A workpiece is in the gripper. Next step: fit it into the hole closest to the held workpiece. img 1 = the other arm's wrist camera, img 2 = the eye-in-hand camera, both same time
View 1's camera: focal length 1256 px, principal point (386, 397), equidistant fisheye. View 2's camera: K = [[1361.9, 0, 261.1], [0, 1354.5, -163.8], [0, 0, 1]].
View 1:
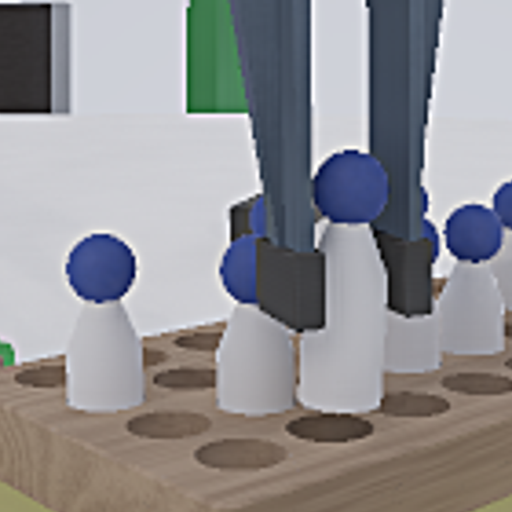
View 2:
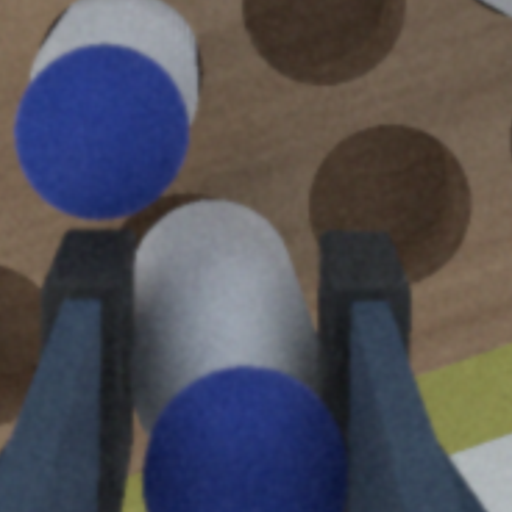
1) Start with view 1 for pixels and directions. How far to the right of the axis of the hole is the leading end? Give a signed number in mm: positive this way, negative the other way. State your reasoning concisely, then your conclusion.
Leading end at (339, 402), hole at (330, 427)
Gap along the axis ≈ 4.5 mm
Pushed straight in, it lands at (339, 424)
Its miss has a component of 9.2 px to the right
Scale that way ≈ 5.07 px/mm
Offset = 9.2 / 5.07 = 1.8 mm
=> 1.8

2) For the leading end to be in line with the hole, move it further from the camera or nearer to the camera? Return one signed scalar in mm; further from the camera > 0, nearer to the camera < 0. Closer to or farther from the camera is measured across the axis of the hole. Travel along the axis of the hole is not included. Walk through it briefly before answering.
View 1: leading end at (339, 402), hole at (330, 427)
View 2: leading end at (211, 278), hole at (186, 275)
Let g be the gap along the axis, d the offset away from view 1's camera, and s the offset to the right in view 1
s ≈ 1.8 mm
In view 1 it looks 4.9 mm out along the axis: 0.95 g + 0.32 d = 4.9
In view 2 it looks 0.3 mm out along the axis: 0.31 g - 0.86 d + 0.41 s = 0.3
Solving: g = 4.4 mm, d = 2.1 mm
=> -2.1

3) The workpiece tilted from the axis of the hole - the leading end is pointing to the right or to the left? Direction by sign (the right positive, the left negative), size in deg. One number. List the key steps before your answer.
Leading end at (339, 402)
30 mm back along its center line: (347, 252)
If it were straight, that would be at (341, 252)
The difference has a component of 5.5 px to the right
At about 5.24 px/mm, that's 5.5 / 5.24 = 1.0 mm
Its tail end leans asin(1.0 / 30) = 2° that way, so its leading end points to the left
=> -2

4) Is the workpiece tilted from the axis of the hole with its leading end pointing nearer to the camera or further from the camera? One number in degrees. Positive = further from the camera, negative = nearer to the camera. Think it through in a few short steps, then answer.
If it were straight, the workpiece would be seen about 72° from end-on
It's seen about 73° from end-on
Its tail end leans 73 - 72 = 1° further from the camera, so its leading end points nearer to the camera
=> -1
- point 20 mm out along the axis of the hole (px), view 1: (331, 328)
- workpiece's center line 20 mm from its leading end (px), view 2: (224, 353)
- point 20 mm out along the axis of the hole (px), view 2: (186, 347)
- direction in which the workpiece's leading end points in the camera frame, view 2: [-0.09, 0.00, 1.00]
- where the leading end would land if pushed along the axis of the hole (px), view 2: (210, 264)

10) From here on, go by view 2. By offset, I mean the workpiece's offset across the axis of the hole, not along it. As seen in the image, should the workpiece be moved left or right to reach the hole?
Left

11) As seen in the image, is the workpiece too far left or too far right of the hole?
Too far right
